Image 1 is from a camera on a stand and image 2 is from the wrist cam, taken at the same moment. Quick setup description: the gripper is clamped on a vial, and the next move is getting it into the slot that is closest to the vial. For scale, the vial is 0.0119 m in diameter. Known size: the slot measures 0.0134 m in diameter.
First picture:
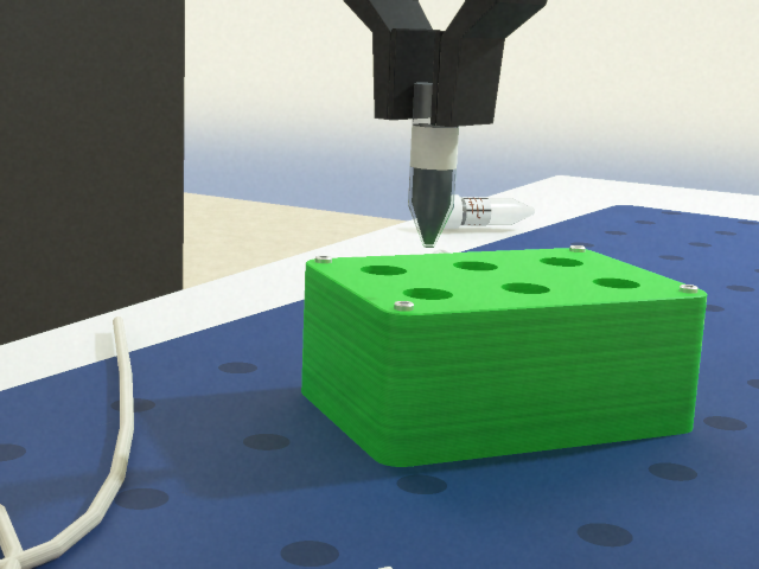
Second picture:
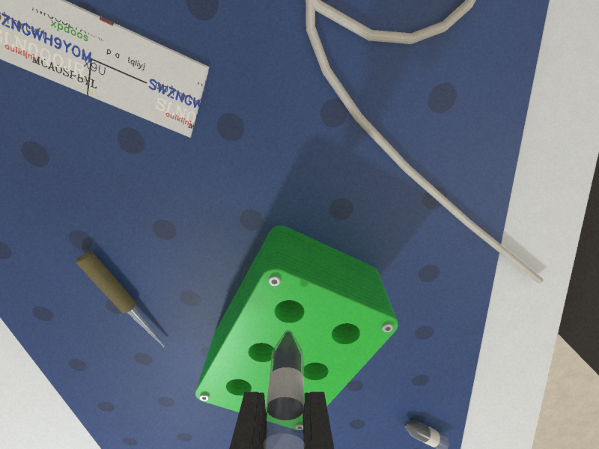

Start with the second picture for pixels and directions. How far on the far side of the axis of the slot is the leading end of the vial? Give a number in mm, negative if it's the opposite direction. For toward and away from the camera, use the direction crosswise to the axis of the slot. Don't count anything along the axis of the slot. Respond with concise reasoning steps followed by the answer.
The second picture: leading end at (288, 332), slot at (289, 311)
The first picture: leading end at (428, 246), slot at (427, 293)
Let g be the gap along the axis, d the offset away from the second picture's camera, and s the offset to the right in the second picture
s ≈ 0.0 mm
In the second picture it looks 8.1 mm out along the axis: 0.68 g + 0.73 d = 8.1
In the first picture it looks 12.1 mm out along the axis: 0.97 g + 0.18 d + 0.14 s = 12.1
Solving: g = 12.6 mm, d = -0.6 mm
Final answer: -0.6
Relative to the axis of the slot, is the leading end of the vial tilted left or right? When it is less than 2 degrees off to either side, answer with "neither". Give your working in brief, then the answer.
Leading end at (288, 332)
30 mm back along its center line: (285, 405)
If it were straight, that would be at (285, 405)
The difference has a component of 0.0 px left
At about 3.15 px/mm, that's 0.0 / 3.15 = 0.0 mm
Its rear end leans asin(0.0 / 30) = 0° that way
Final answer: neither
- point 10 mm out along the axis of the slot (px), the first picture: (429, 256)
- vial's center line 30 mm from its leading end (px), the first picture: (435, 130)
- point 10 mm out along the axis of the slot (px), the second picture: (288, 328)
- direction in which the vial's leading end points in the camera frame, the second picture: [0.00, -0.46, 0.89]
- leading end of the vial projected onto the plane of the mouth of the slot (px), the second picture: (289, 310)
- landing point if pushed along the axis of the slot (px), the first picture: (426, 294)
